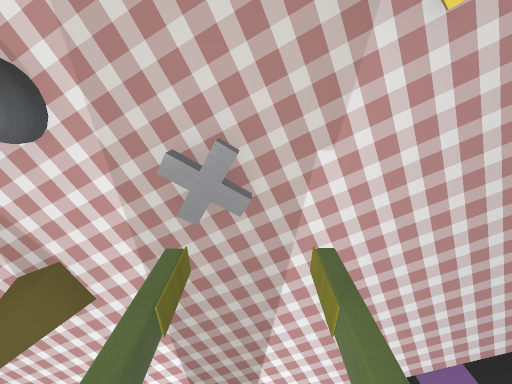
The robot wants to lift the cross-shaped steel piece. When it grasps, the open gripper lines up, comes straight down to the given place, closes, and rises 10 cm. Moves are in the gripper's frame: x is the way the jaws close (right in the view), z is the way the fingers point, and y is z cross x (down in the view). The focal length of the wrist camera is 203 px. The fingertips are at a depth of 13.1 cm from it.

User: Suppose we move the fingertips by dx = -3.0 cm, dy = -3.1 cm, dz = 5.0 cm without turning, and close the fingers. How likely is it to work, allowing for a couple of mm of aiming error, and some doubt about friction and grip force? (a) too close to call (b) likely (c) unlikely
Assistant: b

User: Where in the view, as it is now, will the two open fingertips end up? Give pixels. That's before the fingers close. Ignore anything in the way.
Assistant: (166, 186) and (263, 186)
